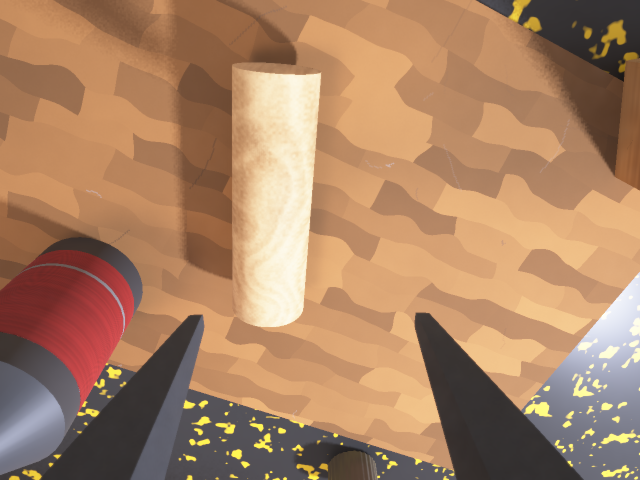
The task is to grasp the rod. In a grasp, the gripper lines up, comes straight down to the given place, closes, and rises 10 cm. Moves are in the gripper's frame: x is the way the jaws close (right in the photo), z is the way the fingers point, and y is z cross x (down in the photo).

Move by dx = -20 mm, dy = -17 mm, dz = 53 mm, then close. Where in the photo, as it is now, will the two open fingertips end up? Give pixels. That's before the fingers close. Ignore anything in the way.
(177, 216) and (348, 216)

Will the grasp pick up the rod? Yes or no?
No

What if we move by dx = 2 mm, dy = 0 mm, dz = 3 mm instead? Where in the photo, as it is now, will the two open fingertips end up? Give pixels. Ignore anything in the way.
(210, 315) and (418, 313)

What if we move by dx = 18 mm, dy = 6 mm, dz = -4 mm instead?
(255, 342) and (467, 339)

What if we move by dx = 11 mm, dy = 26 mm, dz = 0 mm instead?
(240, 376) and (437, 374)

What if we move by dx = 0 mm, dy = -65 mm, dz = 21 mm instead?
(195, 120) and (420, 120)

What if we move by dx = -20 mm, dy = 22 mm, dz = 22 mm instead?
(170, 332) and (350, 331)

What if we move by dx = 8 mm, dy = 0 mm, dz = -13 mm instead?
(221, 344) and (448, 342)

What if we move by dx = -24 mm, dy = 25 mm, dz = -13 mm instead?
(133, 403) and (346, 400)
